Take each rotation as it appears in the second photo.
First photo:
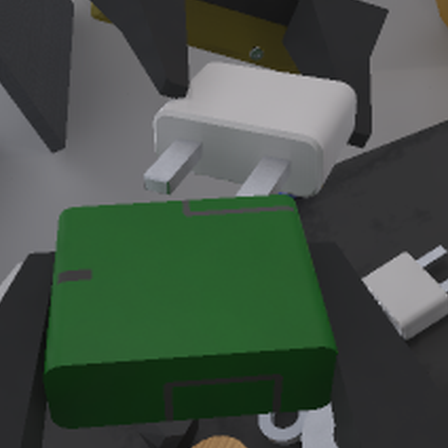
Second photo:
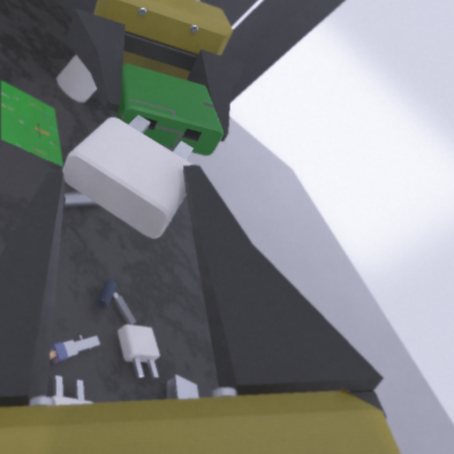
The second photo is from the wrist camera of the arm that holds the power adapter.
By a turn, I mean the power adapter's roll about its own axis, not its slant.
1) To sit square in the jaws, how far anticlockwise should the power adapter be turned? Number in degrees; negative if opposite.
23.5
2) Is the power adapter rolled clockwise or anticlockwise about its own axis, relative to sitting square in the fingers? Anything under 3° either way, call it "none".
Clockwise
